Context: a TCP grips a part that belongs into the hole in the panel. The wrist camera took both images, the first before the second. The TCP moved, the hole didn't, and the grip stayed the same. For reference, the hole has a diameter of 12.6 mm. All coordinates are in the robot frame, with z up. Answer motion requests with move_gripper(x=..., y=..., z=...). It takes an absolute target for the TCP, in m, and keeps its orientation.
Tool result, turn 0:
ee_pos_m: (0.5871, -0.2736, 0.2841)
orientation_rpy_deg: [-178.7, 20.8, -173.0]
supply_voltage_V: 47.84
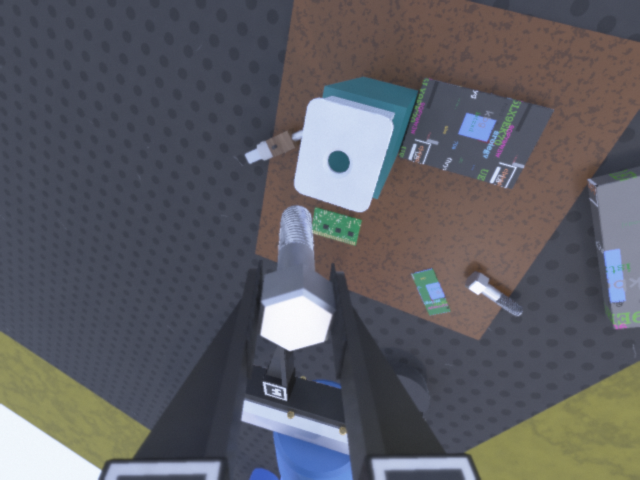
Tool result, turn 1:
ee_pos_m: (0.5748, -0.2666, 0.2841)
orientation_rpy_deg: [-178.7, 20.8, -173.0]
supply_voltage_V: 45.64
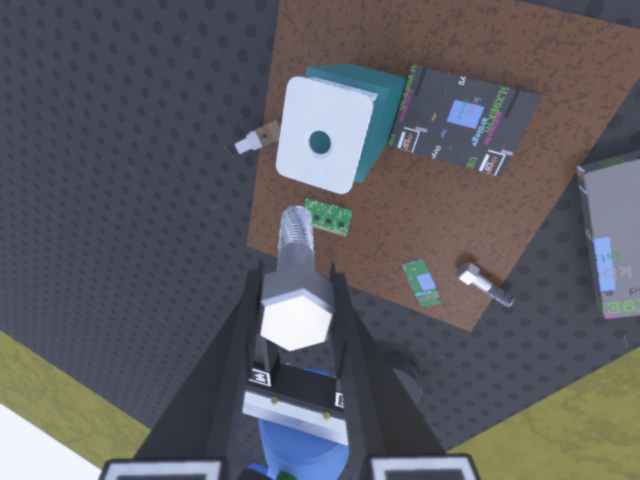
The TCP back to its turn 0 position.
move_gripper(x=0.5871, y=-0.2736, z=0.2841)
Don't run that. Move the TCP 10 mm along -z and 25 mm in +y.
move_gripper(x=0.5748, y=-0.2416, z=0.2741)
